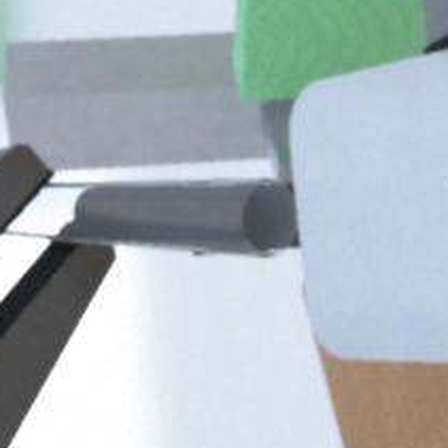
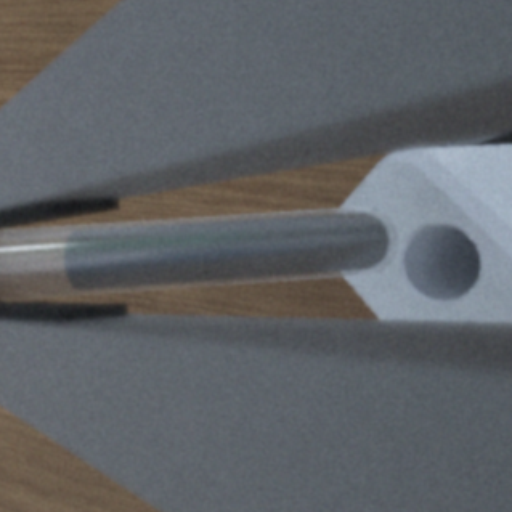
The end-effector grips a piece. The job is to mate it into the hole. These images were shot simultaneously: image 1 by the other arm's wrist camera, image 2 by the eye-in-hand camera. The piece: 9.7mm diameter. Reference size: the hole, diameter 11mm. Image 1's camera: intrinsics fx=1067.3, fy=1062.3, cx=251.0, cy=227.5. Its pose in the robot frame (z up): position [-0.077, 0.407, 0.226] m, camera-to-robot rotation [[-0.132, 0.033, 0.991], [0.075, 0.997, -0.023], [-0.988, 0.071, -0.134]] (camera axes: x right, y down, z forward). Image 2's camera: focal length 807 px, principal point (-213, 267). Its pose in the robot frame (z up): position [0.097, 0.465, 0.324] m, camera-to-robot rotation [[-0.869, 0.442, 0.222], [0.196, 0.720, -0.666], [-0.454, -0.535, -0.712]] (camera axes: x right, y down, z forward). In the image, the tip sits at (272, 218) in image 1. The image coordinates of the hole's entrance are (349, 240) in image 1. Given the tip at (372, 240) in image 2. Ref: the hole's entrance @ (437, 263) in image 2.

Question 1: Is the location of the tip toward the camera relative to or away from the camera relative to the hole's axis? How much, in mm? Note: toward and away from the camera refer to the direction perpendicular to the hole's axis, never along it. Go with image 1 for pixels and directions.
Toward, 2 mm
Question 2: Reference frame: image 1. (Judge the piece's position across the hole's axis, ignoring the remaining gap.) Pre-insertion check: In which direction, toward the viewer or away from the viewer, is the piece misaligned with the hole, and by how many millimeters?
Toward the viewer, 2 mm
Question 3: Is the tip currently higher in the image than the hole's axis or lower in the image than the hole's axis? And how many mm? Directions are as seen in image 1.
Higher, 3 mm
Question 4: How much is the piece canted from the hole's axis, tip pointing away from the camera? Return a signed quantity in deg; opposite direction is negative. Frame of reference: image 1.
-5
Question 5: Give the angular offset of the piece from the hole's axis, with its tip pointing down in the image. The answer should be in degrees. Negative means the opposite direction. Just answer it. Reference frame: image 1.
5
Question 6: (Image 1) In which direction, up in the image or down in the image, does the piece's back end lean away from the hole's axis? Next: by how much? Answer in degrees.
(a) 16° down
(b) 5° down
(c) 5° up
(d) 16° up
c
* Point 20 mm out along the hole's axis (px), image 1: (235, 249)
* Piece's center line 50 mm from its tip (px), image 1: (77, 212)
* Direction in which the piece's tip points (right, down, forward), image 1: [0.59, 0.03, -0.80]
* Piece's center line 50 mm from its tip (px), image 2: (31, 263)
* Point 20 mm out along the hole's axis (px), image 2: (322, 272)
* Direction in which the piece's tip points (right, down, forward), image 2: [0.99, -0.07, 0.09]
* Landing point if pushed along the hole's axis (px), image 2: (430, 236)
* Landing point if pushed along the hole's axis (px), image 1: (334, 211)
